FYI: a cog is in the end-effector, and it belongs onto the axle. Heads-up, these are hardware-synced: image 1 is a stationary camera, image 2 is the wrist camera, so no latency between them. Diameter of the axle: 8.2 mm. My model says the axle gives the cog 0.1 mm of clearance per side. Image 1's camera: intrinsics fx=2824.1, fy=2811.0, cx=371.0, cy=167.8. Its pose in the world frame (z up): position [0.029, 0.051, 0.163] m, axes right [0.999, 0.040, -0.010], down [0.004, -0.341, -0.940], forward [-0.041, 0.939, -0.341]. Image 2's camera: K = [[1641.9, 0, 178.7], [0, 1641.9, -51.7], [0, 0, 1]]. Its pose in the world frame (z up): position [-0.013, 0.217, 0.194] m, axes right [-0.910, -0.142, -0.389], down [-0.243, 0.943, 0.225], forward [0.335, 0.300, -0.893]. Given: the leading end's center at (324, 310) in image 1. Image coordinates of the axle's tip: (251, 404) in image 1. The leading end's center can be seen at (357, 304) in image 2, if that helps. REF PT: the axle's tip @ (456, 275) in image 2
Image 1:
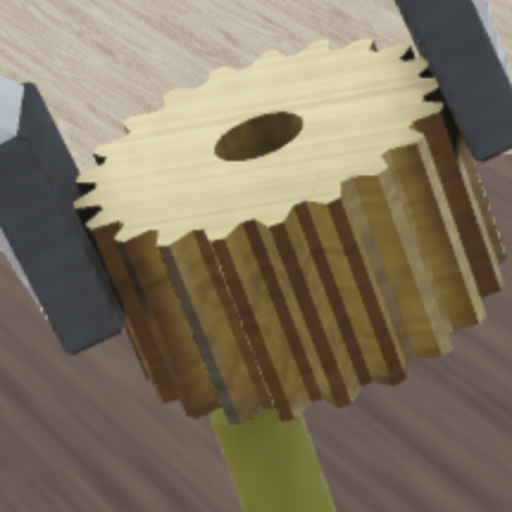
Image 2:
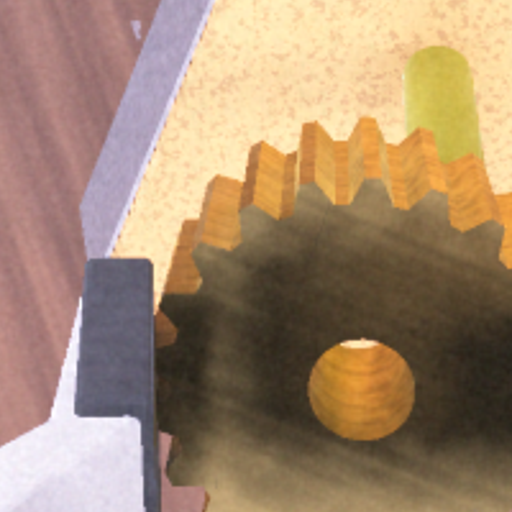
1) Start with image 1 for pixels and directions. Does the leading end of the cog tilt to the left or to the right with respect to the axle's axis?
right
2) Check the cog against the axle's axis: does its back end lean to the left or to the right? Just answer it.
left
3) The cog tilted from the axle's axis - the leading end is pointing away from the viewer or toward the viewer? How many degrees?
away, 12°
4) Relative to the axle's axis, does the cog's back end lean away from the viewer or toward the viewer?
toward
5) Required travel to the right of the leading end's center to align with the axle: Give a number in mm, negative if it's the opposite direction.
-9
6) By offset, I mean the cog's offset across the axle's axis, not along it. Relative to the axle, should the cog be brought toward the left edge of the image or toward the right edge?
It should be brought toward the left edge.
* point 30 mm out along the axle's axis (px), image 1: (145, 105)
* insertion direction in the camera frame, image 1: [0.31, 0.92, 0.25]
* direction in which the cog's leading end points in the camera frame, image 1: [0.30, 0.84, 0.45]
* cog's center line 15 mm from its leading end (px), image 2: (360, 370)
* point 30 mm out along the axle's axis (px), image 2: (476, 485)
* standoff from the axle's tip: 7 mm
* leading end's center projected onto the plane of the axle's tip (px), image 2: (357, 265)
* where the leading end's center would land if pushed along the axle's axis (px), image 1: (346, 374)
